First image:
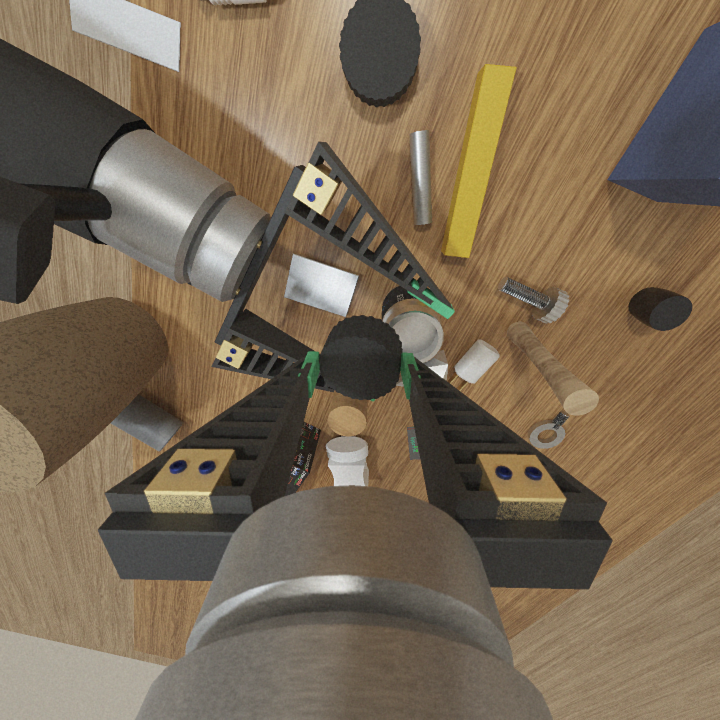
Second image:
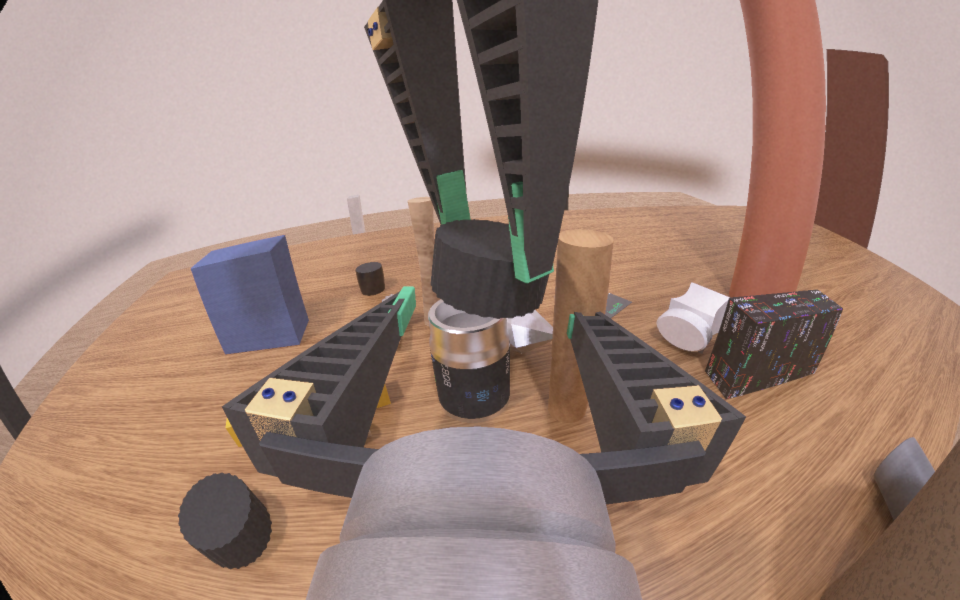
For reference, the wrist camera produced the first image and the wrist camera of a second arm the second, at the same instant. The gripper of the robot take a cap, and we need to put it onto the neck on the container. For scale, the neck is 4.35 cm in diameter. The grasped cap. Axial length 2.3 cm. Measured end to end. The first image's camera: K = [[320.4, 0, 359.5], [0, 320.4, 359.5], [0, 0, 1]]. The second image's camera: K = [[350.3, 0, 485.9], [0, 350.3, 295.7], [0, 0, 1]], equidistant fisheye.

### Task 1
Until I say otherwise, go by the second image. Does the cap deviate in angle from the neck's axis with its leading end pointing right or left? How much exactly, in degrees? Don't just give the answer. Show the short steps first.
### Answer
Leading end at x=487, y=288
20 mm back along its center line: x=494, y=244
If it were straight, that would be at x=485, y=243
The difference has a component of 9.6 px right
At about 2.48 px/mm, that's 9.6 / 2.48 = 3.9 mm
Its back end leans asin(3.9 / 20) = 11° that way, so its leading end points left
Answer: left, 11°

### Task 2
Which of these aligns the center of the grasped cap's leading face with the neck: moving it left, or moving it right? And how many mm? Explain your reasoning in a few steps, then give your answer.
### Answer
Leading end at x=487, y=288, neck at x=466, y=309
Gap along the axis ≈ 29.1 mm
Pushed straight on, it lands at x=489, y=343
Its miss has a component of 20.5 px right
Scale that way ≈ 1.97 px/mm
Offset = 20.5 / 1.97 = 10.4 mm
Answer: left, 10.4 mm

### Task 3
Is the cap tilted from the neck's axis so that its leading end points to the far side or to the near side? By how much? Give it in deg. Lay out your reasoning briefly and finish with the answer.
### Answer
If it were straight, the cap would be seen about 63° from end-on
It's seen about 63° from end-on
Its back end leans 63 - 63 = 0°
Answer: 0°

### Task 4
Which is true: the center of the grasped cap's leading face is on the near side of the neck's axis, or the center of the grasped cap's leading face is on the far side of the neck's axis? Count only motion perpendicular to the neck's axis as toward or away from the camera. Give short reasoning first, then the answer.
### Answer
The second image: leading end at x=487, y=288, neck at x=466, y=309
The first image: leading end at x=364, y=347, neck at x=413, y=339
Let g be the gap along the axis, d the offset away from the second image's camera, and s the offset to the right in the second image
s ≈ 10.4 mm
In the second image it looks 8.6 mm out along the axis: 0.87 g + 0.5 d - 0.02 s = 8.6
In the first image it looks -31.1 mm across the axis (right is positive): 0.74 d - 0.68 s = -31.1
Solving: g = 28.8 mm, d = -32.5 mm
Answer: near side
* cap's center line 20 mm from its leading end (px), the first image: x=359, y=367
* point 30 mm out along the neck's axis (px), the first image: x=416, y=359
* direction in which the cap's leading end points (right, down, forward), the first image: [0.17, -0.61, 0.77]
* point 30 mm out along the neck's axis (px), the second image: x=462, y=259
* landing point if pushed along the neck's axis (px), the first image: x=367, y=329
